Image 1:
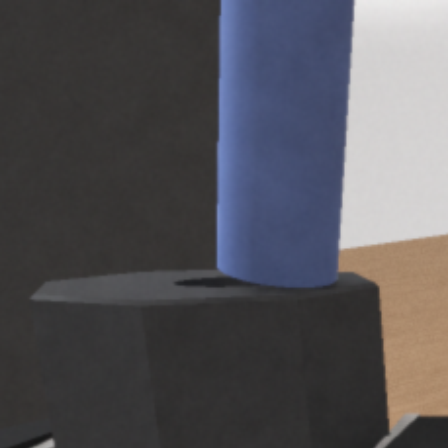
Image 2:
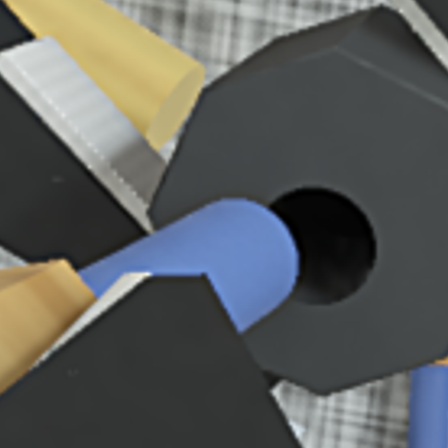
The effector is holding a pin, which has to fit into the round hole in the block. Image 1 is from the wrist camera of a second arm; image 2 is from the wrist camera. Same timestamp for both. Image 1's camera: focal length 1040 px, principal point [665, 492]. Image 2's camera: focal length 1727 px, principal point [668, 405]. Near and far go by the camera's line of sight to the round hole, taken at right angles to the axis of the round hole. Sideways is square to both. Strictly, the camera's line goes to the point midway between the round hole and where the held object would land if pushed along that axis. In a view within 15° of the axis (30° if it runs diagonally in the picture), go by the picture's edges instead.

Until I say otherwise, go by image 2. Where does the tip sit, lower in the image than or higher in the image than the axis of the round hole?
Lower

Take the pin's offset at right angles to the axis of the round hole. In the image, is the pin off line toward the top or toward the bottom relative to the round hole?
Toward the bottom

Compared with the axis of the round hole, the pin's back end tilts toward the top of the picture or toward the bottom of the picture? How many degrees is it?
1 degree down

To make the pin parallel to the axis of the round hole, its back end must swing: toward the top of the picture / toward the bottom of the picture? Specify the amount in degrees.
1 degree up

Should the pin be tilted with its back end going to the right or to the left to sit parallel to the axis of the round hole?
Right

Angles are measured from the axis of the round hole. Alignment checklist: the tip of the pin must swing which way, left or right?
left

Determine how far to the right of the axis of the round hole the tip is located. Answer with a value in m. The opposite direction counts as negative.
-0.0063
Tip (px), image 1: [278, 271]
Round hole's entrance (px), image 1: [234, 281]
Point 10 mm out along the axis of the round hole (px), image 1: [221, 170]
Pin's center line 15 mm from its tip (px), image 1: [285, 97]
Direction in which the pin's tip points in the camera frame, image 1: [-0.19, 0.90, 0.40]
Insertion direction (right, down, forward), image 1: [-0.01, 0.96, 0.29]
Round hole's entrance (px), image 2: [315, 246]
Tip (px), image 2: [239, 258]
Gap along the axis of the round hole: 0.0013 m
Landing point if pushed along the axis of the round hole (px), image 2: [242, 254]
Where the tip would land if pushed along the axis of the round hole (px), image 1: [279, 285]

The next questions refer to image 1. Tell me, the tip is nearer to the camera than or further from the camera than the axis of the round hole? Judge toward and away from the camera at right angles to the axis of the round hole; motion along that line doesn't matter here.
Nearer

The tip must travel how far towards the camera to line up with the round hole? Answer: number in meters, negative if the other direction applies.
-0.0050

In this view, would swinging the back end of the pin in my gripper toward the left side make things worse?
No

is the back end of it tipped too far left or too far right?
right
